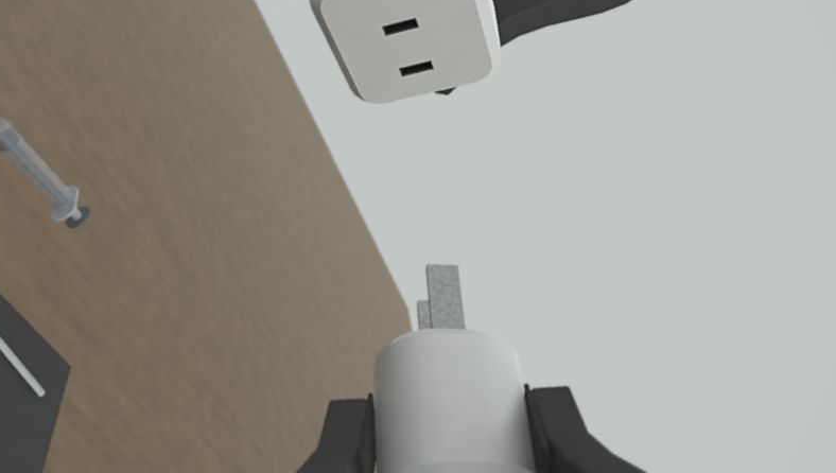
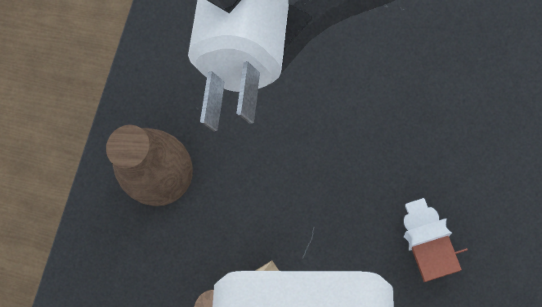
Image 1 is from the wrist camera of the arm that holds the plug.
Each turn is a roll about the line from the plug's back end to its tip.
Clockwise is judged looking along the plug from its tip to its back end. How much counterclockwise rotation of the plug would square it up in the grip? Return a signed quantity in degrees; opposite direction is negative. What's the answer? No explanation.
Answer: -12

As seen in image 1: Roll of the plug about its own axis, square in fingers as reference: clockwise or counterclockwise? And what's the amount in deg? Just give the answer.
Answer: 12° clockwise

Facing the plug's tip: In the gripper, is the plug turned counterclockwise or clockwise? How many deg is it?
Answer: 12° counterclockwise
